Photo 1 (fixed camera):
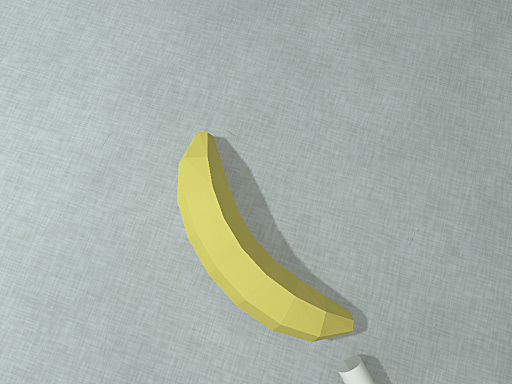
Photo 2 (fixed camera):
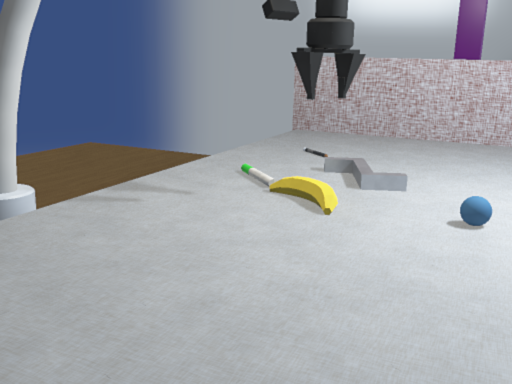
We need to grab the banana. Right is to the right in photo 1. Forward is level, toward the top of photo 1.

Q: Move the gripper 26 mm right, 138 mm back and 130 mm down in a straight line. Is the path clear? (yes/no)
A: yes
